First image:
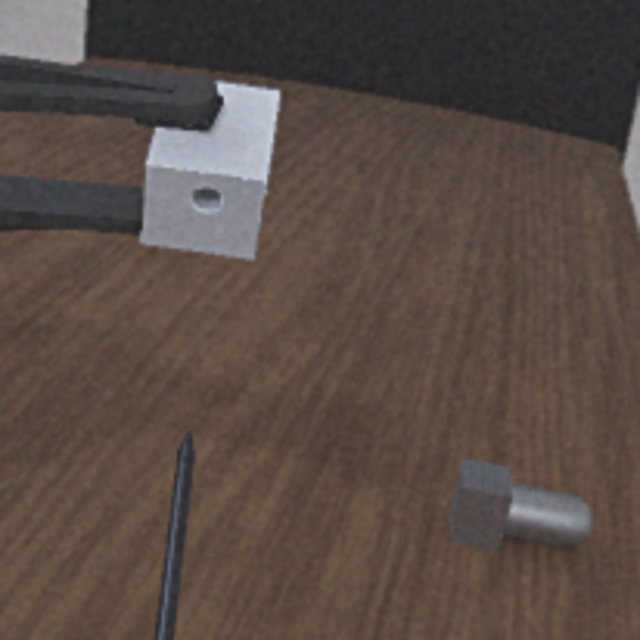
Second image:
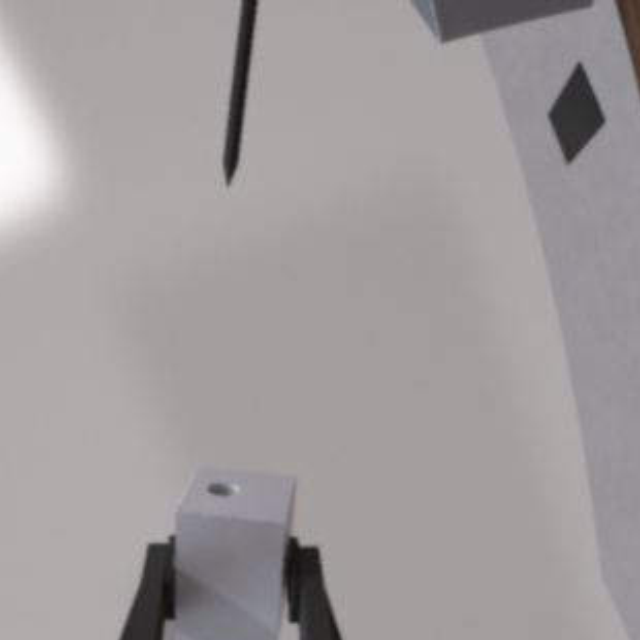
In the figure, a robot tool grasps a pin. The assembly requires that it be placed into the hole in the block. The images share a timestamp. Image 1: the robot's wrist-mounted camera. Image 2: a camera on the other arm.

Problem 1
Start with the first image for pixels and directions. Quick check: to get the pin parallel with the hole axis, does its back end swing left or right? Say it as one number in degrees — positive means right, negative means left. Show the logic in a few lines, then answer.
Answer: Tip at [189, 431]
30 mm back along its center line: [168, 603]
If it were straight, that would be at [161, 596]
The difference has a component of 8.0 px right
At about 7.08 px/mm, that's 8.0 / 7.08 = 1.1 mm
Its back end leans asin(1.1 / 30) = 2° that way, so its tip points left
So: -2
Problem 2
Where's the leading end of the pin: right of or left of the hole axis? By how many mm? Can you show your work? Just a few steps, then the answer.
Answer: Tip at [189, 431], hole at [206, 200]
Gap along the axis ≈ 57.7 mm
Pushed straight in, it lands at [230, 195]
Its miss has a component of 22.4 px right
Scale that way ≈ 5.41 px/mm
Offset = 22.4 / 5.41 = 4.1 mm
So: Right, 4.1 mm
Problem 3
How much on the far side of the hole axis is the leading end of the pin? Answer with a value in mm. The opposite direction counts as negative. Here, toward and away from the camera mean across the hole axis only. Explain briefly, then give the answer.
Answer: The first image: tip at [189, 431], hole at [206, 200]
The second image: tip at [227, 186], hole at [223, 489]
Let g be the gap along the axis, d the offset away from the first image's camera, and s the offset to the right in the first image
s ≈ 4.1 mm
In the first image it looks 35.4 mm out along the axis: 0.65 g + 0.76 d - 0.01 s = 35.4
In the second image it looks 54.4 mm out along the axis: 0.91 g - 0.08 d + 0.41 s = 54.4
Solving: g = 57.7 mm, d = -2.7 mm
So: -2.7
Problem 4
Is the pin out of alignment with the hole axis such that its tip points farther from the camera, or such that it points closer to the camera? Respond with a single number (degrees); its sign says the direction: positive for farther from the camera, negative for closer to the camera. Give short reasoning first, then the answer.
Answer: Tip at [189, 431]
30 mm back along its center line: [168, 603]
If it were straight, that would be at [161, 596]
The difference has a component of 5.9 px farther from the camera
At about 3.56 px/mm, that's 5.9 / 3.56 = 1.7 mm
Its back end leans asin(1.7 / 30) = 3° that way, so its tip points closer to the camera
So: -3
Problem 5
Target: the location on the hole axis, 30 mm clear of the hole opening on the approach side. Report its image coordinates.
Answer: [185, 311]
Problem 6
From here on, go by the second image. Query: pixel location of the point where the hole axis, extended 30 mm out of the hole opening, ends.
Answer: [229, 339]
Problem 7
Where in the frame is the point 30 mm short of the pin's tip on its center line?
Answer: [246, 26]
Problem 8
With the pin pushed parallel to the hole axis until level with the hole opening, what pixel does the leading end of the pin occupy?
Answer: [215, 479]
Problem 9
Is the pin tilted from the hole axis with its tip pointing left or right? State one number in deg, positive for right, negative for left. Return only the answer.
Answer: -4
